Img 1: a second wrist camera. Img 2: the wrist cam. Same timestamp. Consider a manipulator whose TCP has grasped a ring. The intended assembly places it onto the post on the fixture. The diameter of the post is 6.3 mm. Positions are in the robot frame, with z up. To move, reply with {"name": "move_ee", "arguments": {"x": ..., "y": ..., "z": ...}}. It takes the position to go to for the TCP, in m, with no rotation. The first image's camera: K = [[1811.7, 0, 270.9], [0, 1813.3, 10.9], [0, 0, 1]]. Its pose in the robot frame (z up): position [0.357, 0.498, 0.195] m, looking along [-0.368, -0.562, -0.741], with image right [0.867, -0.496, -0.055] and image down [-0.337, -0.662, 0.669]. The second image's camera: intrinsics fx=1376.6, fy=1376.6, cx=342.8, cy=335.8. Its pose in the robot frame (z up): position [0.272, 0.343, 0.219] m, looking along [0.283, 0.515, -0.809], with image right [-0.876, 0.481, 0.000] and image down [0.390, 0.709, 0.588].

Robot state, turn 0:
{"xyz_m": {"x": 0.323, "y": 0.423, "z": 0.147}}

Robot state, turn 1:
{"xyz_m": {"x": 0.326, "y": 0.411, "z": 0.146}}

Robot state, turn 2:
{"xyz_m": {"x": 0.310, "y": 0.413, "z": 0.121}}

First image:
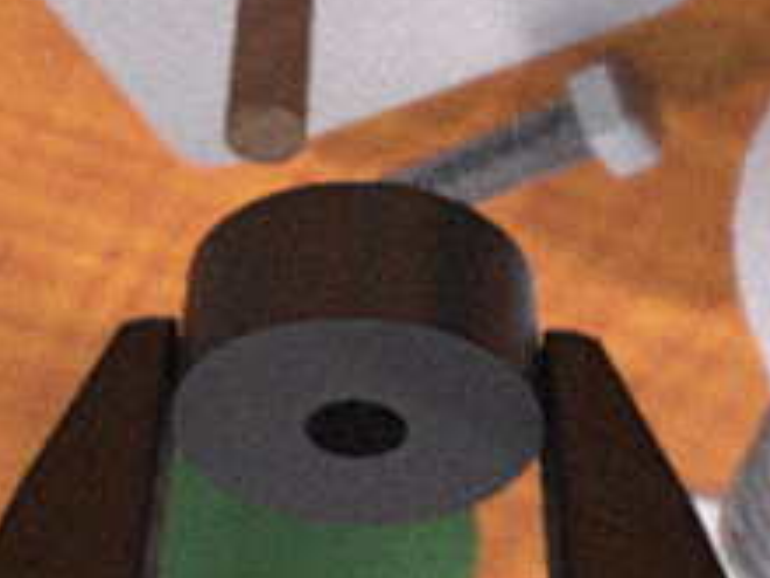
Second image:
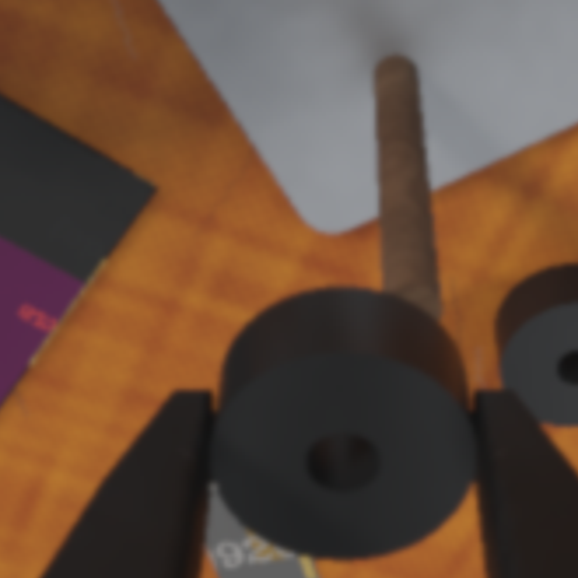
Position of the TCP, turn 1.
{"x": 0.326, "y": 0.411, "z": 0.146}
